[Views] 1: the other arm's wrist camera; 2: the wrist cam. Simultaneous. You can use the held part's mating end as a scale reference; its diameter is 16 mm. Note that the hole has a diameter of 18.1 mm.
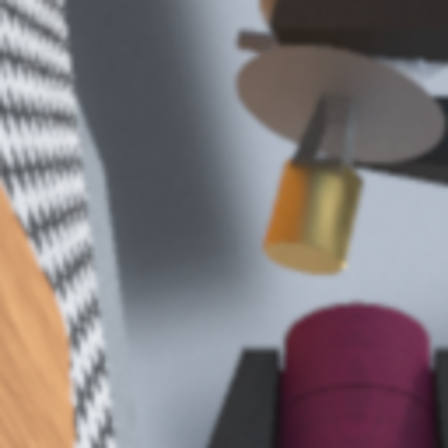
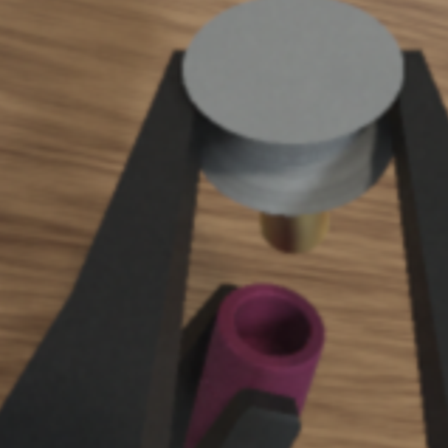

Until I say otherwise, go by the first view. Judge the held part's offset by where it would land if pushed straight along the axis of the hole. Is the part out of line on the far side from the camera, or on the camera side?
On the far side from the camera, 3 mm.
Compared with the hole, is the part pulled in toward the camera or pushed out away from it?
Pushed out
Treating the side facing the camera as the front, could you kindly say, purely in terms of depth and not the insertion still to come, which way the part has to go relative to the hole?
Toward the front
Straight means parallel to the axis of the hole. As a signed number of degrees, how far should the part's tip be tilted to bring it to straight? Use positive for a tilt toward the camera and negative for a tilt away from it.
+16.3°
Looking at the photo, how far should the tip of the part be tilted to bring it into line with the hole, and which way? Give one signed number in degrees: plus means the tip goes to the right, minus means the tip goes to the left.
11.2°
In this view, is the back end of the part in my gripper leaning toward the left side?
No
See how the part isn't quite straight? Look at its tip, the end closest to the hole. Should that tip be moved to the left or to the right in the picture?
Right
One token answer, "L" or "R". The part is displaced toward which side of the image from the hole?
L
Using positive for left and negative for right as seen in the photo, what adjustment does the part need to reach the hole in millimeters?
-10 mm
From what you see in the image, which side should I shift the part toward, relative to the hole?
The right
